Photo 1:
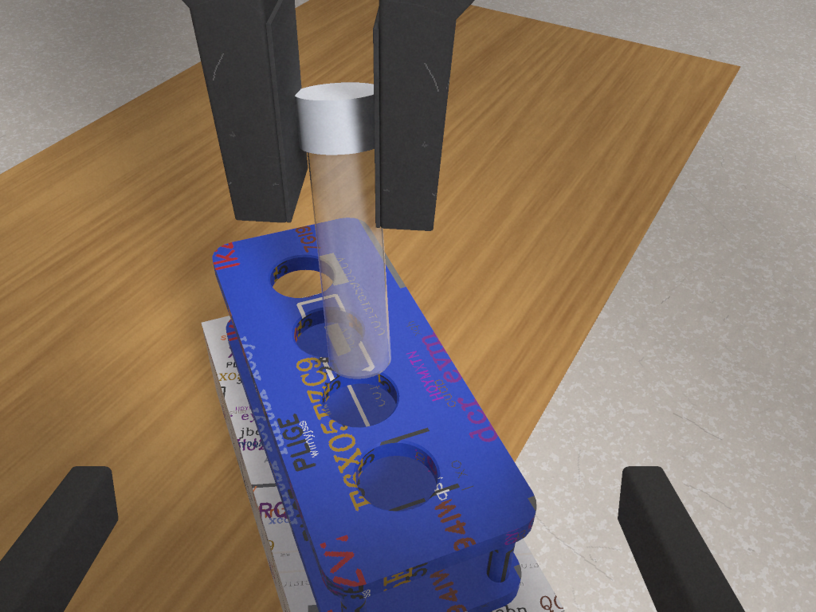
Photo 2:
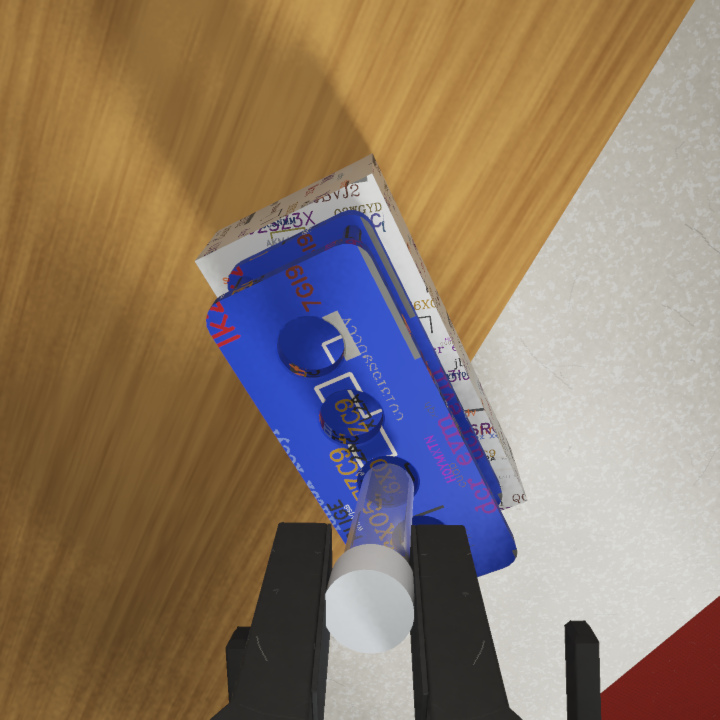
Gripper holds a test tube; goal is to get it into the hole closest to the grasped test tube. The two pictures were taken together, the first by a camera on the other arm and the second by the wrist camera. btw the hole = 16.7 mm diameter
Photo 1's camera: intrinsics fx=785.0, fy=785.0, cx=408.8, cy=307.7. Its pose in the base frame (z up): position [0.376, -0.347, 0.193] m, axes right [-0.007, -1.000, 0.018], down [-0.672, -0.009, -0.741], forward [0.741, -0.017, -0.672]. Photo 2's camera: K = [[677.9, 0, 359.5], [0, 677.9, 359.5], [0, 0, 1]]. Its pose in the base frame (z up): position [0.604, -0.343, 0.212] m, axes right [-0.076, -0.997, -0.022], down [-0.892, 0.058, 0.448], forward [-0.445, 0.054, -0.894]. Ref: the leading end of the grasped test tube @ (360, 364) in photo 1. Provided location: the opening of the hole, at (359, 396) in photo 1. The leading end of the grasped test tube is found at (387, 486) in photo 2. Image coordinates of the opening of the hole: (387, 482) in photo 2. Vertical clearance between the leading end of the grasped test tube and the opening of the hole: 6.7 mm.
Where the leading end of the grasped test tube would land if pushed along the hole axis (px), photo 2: (387, 471)
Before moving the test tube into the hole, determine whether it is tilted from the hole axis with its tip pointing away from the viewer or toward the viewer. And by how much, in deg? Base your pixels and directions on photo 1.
16° toward
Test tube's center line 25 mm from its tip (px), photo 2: (381, 528)
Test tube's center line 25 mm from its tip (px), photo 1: (351, 259)
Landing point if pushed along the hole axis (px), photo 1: (361, 384)
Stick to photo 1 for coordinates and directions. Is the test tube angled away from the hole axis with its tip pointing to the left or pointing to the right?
Right
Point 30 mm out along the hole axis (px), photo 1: (356, 294)
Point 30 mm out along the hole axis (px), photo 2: (389, 560)
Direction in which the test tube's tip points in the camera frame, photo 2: [0.10, -0.19, 0.98]
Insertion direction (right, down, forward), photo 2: [0.02, -0.45, 0.89]
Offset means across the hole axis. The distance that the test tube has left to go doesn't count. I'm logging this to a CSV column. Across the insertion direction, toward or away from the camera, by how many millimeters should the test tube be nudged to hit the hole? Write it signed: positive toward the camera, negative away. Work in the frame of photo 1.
3.5
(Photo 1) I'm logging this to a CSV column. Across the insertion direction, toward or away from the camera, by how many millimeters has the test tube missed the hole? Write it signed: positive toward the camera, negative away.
-3.5
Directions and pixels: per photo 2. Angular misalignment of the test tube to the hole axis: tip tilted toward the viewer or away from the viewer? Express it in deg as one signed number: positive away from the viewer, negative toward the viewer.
15
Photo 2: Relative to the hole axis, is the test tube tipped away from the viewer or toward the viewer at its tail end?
Toward
